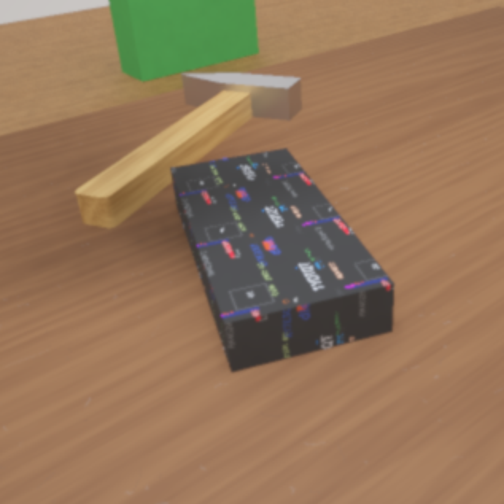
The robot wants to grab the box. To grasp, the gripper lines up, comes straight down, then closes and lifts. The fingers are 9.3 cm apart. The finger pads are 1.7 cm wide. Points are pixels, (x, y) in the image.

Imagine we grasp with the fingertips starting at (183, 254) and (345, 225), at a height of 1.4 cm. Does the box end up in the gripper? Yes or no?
Yes
